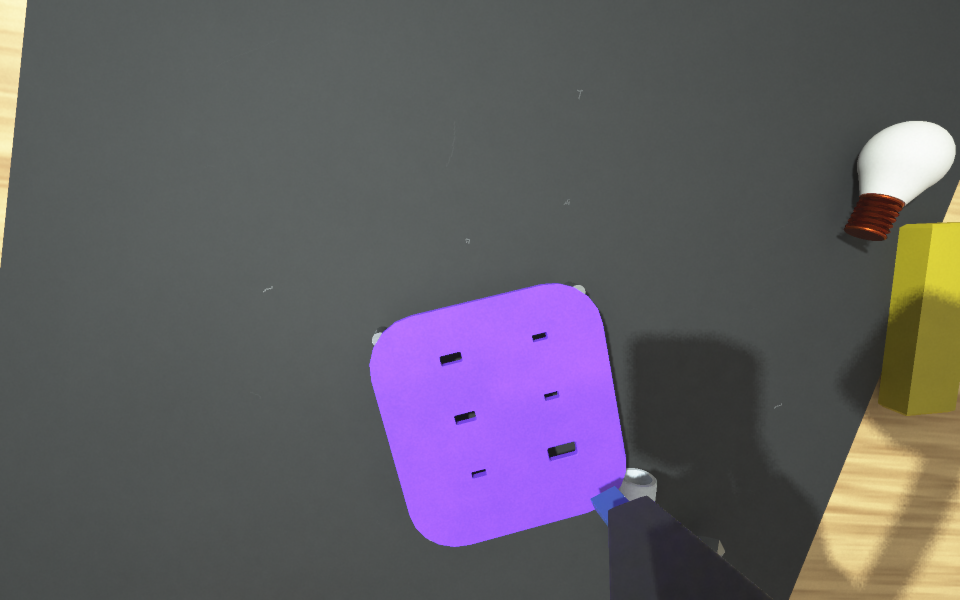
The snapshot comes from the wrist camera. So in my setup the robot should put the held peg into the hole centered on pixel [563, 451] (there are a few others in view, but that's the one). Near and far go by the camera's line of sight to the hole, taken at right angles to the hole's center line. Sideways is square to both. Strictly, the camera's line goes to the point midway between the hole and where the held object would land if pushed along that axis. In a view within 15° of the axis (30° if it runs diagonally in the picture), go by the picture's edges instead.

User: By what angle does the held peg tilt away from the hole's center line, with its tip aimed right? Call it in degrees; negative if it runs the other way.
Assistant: -4

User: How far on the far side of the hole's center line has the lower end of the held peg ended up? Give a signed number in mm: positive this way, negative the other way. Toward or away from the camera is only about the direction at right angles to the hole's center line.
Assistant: 10.3

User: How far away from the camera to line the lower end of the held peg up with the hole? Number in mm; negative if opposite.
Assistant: -10.3

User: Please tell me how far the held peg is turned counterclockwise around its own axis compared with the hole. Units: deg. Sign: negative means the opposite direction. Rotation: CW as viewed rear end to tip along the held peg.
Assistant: 12

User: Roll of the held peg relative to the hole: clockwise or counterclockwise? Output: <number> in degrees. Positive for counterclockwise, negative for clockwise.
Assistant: 12

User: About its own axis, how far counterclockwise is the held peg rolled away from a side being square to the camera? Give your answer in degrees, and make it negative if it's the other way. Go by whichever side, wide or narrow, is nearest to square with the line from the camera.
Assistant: -14
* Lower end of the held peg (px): x=604, y=496
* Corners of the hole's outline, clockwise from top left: x=547, y=448, x=575, y=441, x=578, y=454, x=550, y=461
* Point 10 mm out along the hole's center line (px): x=572, y=467
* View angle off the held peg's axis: 33°

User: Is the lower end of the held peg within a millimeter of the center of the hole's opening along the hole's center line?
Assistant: No
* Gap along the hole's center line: 15.8 mm
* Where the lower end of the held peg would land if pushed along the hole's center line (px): x=586, y=469
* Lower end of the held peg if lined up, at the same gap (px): x=578, y=477
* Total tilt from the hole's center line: 8°
